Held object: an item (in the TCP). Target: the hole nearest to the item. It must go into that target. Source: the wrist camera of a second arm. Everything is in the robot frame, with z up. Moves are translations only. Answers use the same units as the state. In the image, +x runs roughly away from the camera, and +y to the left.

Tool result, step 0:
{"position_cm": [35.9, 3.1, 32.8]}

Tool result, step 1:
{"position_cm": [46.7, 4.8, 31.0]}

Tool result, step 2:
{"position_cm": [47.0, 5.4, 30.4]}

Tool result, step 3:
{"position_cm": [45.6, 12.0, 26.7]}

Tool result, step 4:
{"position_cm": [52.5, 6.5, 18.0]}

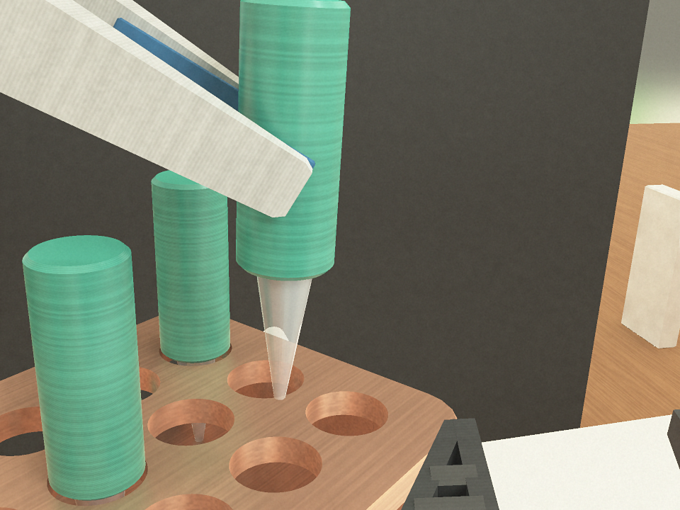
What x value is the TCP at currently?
52.5 cm

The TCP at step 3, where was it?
[45.6, 12.0, 26.7]
